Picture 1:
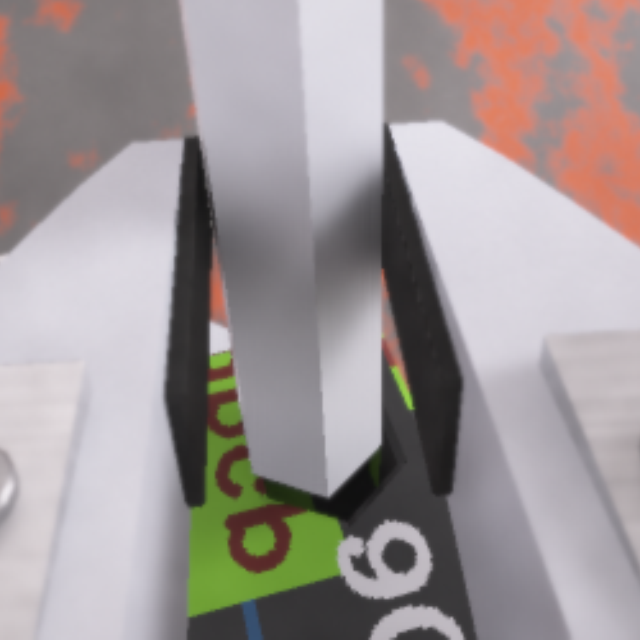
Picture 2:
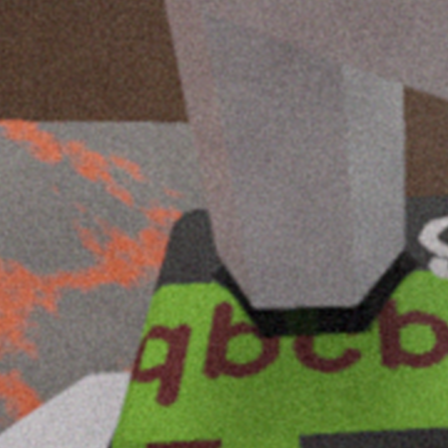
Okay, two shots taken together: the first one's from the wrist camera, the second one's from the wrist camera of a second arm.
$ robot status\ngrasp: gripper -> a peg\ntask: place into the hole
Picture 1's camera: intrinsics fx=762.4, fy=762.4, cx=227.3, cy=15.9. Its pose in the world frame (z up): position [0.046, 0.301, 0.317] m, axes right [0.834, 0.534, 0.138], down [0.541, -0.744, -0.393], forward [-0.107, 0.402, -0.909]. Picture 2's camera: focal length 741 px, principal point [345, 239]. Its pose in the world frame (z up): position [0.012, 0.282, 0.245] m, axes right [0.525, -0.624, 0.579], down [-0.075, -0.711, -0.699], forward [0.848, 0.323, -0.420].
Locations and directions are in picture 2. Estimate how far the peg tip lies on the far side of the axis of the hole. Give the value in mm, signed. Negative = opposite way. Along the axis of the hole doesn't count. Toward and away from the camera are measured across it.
-1.6
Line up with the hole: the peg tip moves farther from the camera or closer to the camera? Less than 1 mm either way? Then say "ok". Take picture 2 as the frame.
Farther
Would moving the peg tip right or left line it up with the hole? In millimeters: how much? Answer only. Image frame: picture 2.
0.2 mm right
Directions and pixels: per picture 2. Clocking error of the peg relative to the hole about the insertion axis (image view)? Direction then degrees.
CW 2 deg
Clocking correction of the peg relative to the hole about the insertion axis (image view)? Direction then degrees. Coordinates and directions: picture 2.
CCW 2 deg
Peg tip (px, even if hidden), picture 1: [308, 428]
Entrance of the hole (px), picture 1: [321, 439]
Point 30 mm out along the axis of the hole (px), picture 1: [313, 275]
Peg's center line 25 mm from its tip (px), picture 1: [297, 292]
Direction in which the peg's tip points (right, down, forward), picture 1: [0.10, 0.86, 0.50]
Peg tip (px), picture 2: [311, 258]
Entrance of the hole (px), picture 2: [314, 270]
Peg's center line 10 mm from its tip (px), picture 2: [302, 174]
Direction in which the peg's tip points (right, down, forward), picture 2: [0.05, 0.78, 0.62]
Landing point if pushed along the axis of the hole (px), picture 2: [313, 280]
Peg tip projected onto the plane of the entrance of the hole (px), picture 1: [308, 441]
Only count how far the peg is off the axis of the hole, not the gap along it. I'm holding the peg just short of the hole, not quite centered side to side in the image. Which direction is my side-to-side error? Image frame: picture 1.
Leftward.
